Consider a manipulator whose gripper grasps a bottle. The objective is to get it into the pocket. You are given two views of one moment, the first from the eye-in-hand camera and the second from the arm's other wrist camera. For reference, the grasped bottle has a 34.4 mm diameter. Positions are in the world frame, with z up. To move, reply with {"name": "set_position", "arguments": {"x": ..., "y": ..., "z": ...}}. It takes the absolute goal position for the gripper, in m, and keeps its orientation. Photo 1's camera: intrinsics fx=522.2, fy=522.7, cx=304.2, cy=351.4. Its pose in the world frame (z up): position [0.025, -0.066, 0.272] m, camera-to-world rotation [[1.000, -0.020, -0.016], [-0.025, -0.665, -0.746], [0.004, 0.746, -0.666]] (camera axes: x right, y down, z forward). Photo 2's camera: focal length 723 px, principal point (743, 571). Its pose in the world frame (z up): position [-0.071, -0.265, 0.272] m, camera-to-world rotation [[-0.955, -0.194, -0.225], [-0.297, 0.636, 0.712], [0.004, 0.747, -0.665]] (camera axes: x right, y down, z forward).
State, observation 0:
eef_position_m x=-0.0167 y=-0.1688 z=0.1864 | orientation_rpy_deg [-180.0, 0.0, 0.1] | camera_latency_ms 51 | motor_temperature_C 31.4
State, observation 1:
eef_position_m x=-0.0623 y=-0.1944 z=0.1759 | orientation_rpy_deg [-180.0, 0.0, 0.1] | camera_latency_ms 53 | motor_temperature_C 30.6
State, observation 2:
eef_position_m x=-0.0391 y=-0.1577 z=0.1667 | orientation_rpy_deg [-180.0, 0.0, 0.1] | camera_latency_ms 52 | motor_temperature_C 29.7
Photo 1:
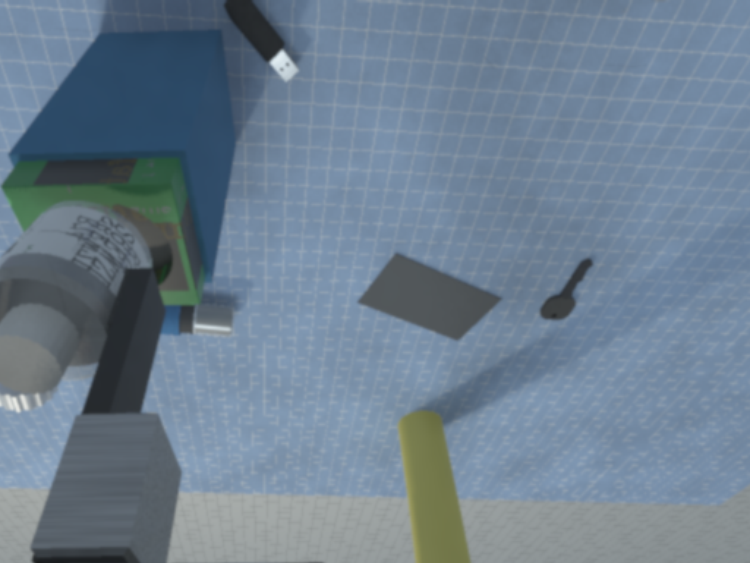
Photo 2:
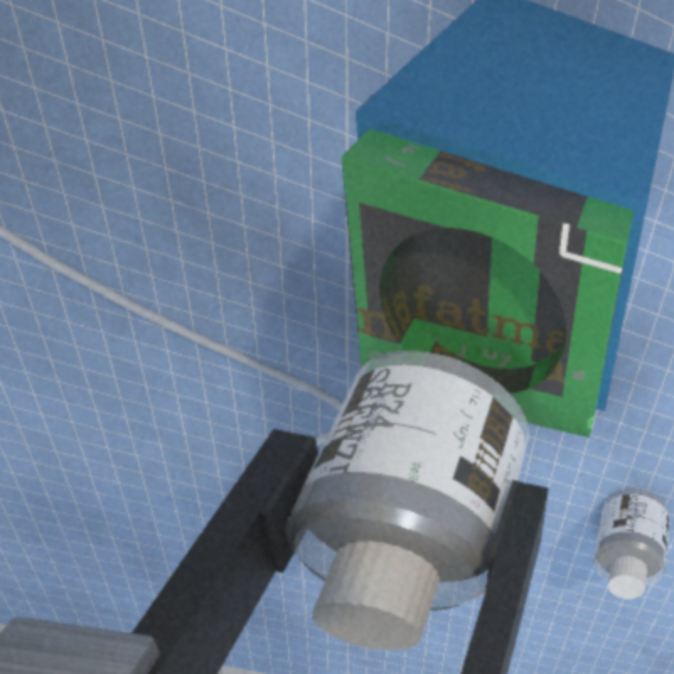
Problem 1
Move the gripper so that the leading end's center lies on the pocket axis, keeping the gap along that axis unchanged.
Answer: {"name": "set_position", "arguments": {"x": -0.0405, "y": -0.1699, "z": 0.1667}}
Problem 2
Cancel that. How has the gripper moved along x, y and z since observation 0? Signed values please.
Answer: x=-0.0224 y=0.0111 z=-0.0197
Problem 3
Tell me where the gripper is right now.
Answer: x=-0.0391 y=-0.1577 z=0.1667
